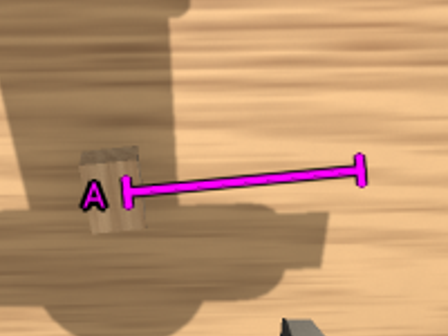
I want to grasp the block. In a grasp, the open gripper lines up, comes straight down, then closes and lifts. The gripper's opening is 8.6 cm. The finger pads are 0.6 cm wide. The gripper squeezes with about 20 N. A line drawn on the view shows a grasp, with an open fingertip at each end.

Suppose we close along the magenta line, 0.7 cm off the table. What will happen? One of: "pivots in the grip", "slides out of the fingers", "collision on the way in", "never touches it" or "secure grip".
collision on the way in
